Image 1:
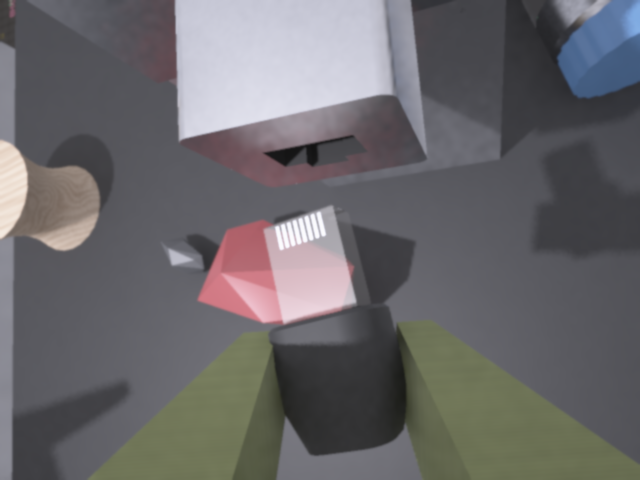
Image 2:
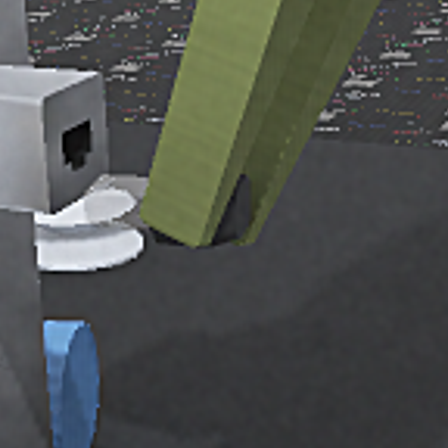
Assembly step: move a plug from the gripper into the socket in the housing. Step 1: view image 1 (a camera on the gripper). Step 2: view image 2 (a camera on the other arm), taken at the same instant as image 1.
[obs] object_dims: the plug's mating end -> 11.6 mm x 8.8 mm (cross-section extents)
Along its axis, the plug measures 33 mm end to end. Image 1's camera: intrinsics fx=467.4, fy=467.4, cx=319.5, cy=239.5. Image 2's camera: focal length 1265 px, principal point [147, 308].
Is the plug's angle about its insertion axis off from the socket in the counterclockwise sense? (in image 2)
Yes.
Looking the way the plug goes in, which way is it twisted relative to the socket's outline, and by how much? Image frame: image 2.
Counterclockwise, 3°
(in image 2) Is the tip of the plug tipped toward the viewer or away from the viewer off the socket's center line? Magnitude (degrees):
Toward, 9 degrees
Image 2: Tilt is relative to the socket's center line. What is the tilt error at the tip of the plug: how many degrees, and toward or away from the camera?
9° toward the camera
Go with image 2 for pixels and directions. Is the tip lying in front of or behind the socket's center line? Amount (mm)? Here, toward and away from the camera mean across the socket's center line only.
In front, 2.3 mm
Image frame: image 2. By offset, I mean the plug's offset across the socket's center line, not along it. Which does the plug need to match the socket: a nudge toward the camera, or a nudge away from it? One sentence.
It needs a nudge away from the camera.
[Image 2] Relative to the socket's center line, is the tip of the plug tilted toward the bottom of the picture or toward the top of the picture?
Down
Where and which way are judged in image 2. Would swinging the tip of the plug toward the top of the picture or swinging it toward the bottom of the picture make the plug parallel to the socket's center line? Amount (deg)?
Up, 3 degrees
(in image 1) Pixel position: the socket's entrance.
[316, 152]
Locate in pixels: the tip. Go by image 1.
[306, 219]
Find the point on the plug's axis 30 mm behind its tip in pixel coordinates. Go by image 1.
[352, 421]
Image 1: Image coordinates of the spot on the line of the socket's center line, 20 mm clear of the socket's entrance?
[327, 305]
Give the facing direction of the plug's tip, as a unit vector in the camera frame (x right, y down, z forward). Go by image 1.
[-0.22, -0.95, 0.20]
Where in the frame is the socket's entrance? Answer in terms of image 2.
[77, 142]
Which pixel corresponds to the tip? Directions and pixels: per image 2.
[93, 198]
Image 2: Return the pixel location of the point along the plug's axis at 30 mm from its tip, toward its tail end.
[231, 206]
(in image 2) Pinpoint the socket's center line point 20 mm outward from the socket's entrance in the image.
[160, 151]
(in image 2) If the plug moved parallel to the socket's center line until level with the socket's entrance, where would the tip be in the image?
[66, 195]
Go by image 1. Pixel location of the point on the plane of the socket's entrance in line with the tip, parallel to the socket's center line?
[303, 177]
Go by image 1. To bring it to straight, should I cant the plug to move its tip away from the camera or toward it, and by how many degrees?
Tip toward the camera, 3°
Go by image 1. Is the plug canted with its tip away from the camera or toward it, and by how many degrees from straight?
Tip away from the camera, 3°
